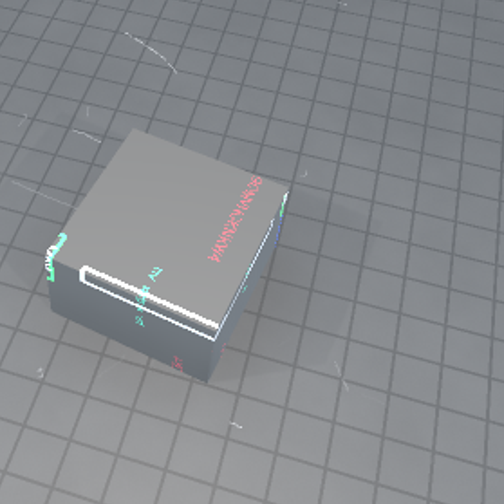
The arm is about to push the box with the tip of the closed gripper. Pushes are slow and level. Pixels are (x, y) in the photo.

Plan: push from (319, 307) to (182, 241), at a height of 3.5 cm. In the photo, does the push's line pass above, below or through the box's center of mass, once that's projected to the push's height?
Through it

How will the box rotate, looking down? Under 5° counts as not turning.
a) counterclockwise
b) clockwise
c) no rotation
c
